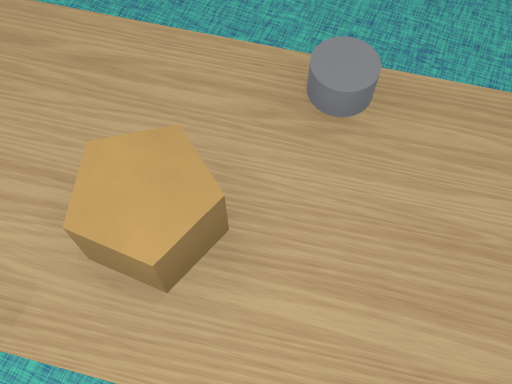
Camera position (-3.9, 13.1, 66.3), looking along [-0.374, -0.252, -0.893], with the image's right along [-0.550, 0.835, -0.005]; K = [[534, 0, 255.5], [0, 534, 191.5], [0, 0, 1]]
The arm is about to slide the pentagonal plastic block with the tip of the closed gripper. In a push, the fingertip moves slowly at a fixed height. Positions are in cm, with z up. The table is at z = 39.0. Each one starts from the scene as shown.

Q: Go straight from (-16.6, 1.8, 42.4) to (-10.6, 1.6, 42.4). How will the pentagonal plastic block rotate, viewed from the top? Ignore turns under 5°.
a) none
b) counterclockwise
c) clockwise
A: b

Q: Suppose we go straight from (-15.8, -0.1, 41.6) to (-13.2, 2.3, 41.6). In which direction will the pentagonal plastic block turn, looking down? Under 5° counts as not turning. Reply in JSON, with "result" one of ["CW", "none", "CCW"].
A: {"result": "CW"}

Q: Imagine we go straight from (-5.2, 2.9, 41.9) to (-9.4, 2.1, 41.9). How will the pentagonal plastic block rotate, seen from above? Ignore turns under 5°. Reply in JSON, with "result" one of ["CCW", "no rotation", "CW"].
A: {"result": "no rotation"}

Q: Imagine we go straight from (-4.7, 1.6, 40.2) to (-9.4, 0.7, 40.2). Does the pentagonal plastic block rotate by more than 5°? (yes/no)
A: yes
